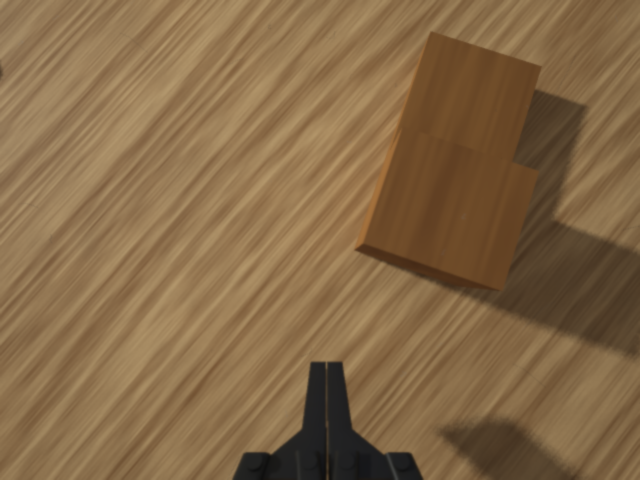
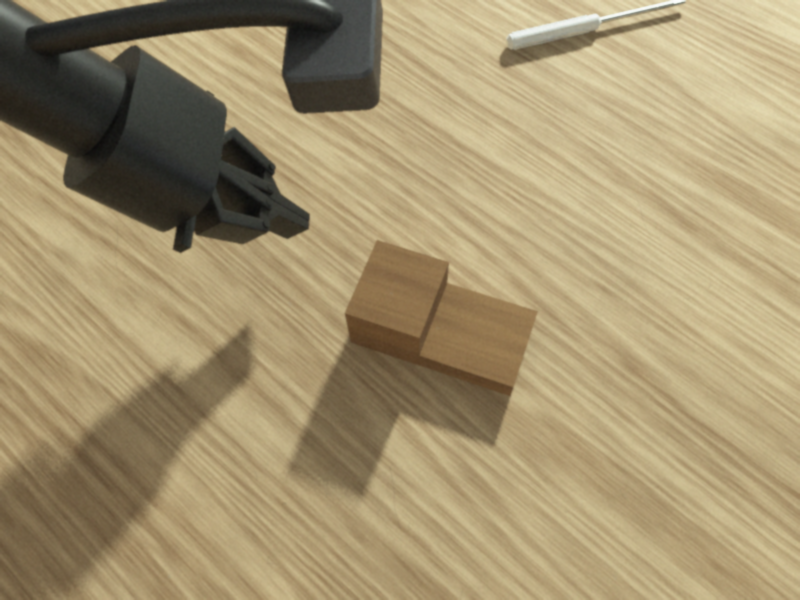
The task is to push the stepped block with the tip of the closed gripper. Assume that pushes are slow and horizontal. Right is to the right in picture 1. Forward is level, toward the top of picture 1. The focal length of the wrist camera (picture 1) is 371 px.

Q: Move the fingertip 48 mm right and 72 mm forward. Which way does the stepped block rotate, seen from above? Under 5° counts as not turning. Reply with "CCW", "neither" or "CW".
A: neither
